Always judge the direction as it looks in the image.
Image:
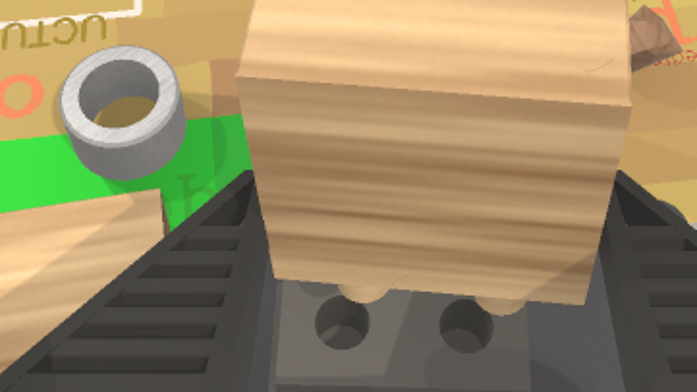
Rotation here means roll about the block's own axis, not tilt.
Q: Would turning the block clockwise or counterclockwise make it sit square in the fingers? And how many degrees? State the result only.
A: Counterclockwise, 5.4 degrees
